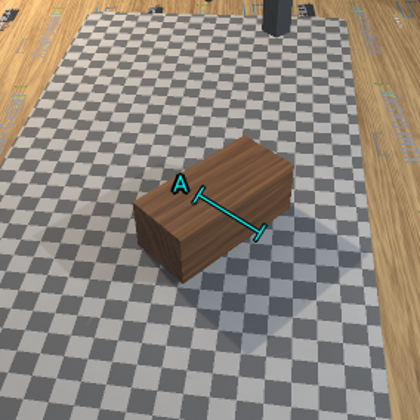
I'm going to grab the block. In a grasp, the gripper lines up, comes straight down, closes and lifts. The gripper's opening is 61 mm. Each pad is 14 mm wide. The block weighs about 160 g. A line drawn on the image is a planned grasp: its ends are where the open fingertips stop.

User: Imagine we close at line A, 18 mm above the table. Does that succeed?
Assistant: No.
